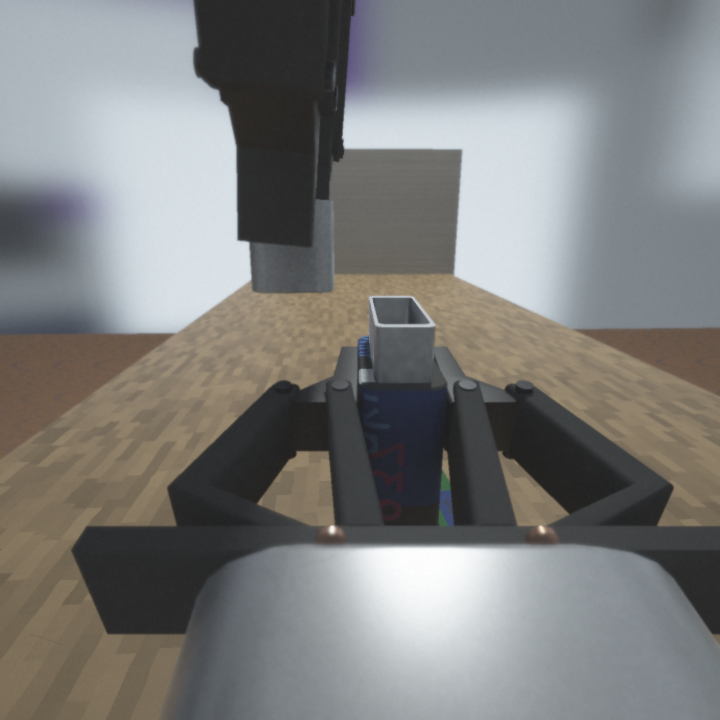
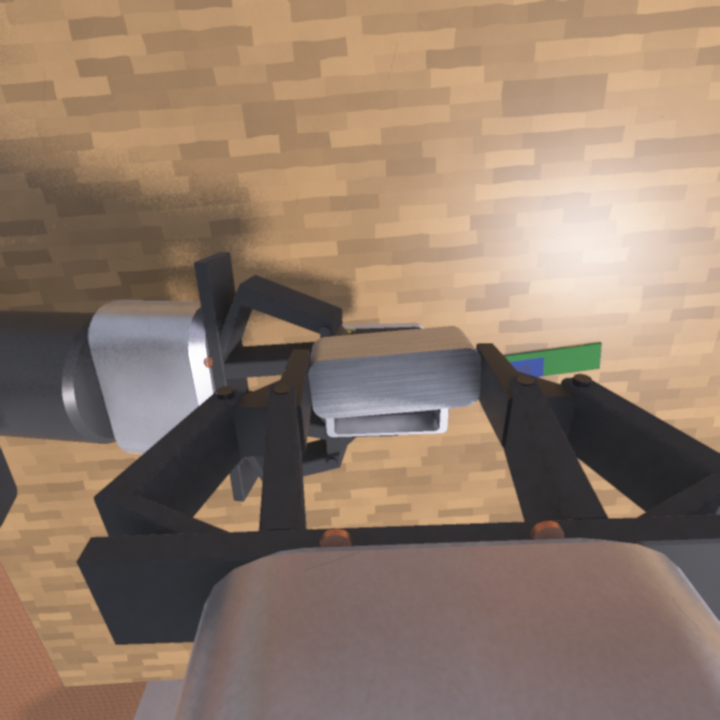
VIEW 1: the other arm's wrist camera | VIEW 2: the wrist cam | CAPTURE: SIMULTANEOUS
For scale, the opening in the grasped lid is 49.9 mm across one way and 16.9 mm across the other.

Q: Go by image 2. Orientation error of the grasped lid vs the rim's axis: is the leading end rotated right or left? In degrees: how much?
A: 1° left
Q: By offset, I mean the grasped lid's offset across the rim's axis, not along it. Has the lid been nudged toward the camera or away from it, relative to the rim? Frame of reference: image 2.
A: Toward it
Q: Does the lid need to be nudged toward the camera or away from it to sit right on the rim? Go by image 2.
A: Away from it
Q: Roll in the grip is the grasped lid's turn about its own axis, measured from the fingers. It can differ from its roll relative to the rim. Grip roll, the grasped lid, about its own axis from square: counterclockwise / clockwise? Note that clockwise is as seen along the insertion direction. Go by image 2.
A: Counterclockwise
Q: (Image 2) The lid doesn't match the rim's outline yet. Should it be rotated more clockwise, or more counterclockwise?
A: It should be rotated more clockwise.
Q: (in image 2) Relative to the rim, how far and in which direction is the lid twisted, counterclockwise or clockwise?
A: It's twisted 3° counterclockwise.
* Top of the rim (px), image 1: (397, 308)
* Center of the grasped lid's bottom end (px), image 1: (298, 280)
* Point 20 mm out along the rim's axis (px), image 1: (399, 239)
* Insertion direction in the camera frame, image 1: [0.00, 0.95, 0.31]
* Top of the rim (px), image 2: (387, 418)
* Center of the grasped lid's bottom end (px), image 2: (388, 358)
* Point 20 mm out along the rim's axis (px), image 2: (391, 446)
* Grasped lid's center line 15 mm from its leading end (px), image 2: (393, 376)
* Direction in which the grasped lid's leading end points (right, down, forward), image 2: [-0.03, -0.40, 0.92]
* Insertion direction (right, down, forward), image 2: [-0.02, -0.40, 0.92]
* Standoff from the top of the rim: 8 mm
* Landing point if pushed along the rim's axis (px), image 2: (386, 349)
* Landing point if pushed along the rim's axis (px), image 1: (299, 308)
